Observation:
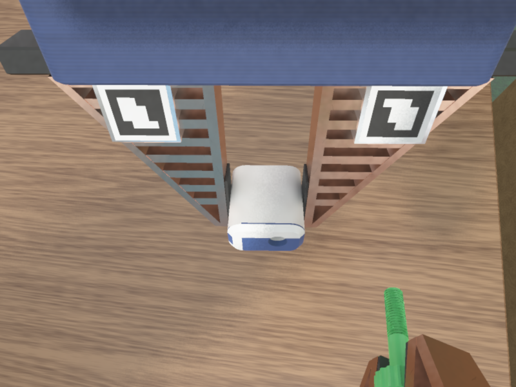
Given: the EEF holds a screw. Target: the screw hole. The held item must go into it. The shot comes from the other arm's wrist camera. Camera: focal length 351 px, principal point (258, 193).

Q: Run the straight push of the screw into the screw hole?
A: No. Tilt the screw's back end 8.2° right and 17.6° away from the camera, pivoting on its tip. Move the screw 26.8 mm left and 7.2 mm away from the camera. Then guide it straight in.

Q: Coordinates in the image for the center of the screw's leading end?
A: (393, 292)

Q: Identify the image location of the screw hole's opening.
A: (277, 241)

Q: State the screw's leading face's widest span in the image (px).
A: 19

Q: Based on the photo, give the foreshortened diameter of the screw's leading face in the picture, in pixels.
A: 12

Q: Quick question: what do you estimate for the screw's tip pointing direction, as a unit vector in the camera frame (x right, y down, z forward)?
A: [0.22, -0.58, 0.79]

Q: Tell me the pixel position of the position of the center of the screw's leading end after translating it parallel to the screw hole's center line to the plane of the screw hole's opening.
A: (376, 218)

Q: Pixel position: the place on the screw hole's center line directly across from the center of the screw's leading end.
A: (278, 310)
